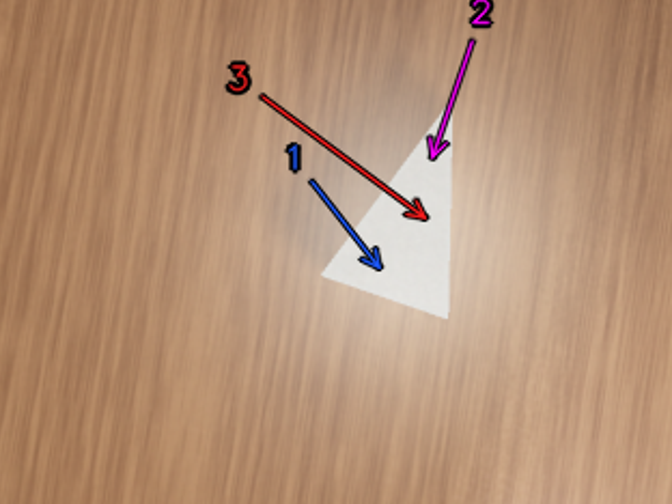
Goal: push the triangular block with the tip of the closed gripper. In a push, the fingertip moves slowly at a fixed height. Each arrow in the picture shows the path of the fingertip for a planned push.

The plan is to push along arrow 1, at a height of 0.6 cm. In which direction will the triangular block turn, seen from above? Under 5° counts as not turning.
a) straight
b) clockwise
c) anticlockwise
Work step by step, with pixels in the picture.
The push goes from (311, 181) to (379, 267).
In the picture, it goes mostly down.
The center of mass is at (407, 231).
The push's line passes left of the center of mass.
Pushing down, left of the center of mass, turns it counterclockwise.
Answer: c
